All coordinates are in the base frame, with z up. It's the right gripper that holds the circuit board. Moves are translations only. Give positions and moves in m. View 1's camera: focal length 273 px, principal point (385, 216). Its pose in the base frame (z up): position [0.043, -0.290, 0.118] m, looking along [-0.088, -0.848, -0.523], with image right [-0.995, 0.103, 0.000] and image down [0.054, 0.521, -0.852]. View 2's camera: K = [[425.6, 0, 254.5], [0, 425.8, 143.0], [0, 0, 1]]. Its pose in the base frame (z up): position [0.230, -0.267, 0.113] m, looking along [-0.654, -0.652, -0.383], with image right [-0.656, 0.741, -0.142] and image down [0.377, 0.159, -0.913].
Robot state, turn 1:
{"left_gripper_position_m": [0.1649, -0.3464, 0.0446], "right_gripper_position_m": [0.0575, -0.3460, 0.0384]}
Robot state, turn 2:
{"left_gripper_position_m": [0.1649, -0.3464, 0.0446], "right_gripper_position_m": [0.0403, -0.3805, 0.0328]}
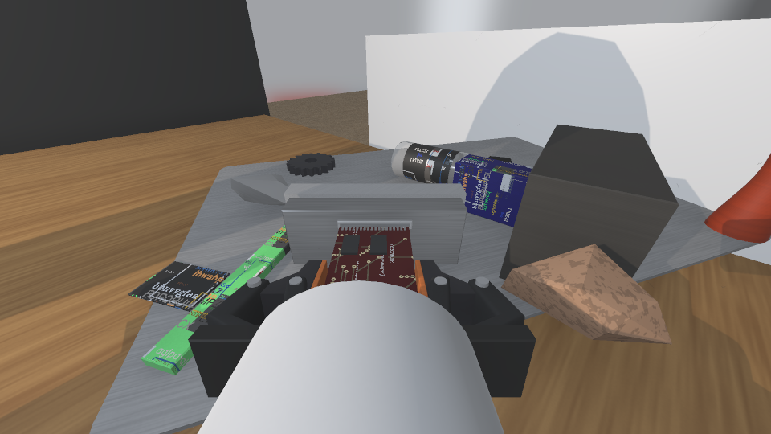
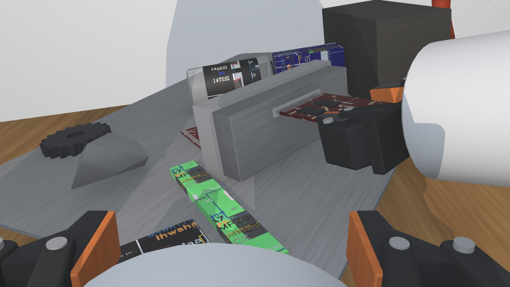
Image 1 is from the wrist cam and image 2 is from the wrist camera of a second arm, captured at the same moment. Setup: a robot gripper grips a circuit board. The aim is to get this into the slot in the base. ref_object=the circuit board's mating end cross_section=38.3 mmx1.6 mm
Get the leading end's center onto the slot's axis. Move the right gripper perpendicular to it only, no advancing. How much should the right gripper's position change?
[-0.0003, 0.0000, -0.0002]
